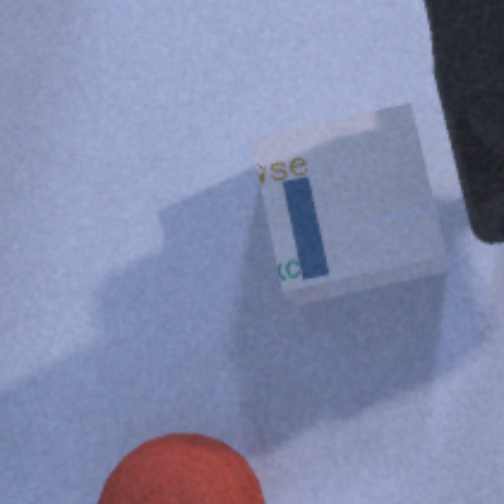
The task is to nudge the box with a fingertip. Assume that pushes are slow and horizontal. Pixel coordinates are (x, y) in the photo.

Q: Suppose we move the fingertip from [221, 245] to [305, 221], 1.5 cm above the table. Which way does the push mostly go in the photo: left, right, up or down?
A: right

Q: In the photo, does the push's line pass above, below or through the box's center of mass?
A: Through it

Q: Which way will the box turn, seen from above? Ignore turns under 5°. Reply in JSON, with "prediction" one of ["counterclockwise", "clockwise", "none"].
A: {"prediction": "none"}
